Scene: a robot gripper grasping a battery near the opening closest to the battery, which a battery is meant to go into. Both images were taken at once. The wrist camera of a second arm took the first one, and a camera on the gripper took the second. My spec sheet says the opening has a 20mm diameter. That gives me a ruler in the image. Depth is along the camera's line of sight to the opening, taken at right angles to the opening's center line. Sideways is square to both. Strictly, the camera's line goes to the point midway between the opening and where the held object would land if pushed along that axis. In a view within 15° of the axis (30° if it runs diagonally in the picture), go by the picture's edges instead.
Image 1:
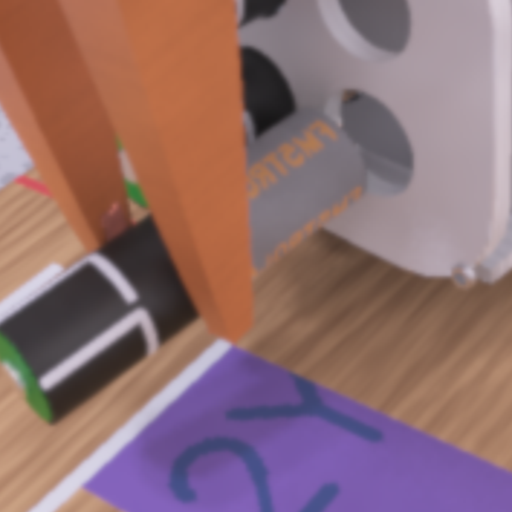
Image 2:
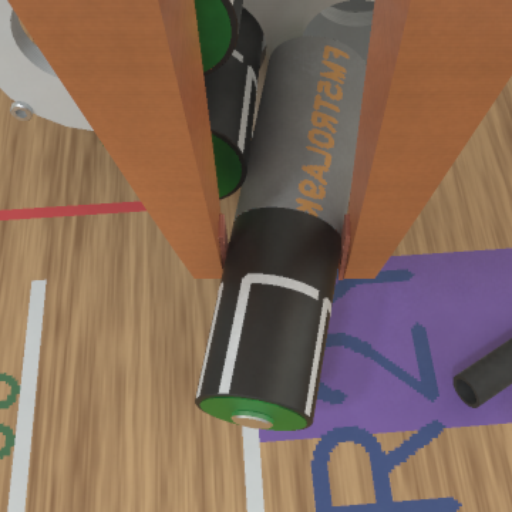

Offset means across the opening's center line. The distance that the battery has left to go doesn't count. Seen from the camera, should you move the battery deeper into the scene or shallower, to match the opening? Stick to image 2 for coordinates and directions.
Shallower
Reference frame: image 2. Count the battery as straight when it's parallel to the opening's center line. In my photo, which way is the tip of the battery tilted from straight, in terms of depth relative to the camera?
Toward the camera
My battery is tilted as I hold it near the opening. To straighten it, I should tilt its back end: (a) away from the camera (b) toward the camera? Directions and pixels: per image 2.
b
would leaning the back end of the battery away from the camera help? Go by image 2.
no
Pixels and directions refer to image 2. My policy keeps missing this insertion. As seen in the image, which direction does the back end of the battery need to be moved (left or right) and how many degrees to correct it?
Right, 6 degrees
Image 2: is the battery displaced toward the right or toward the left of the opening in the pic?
toward the left
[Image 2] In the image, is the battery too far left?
Yes
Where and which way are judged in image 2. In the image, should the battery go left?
No
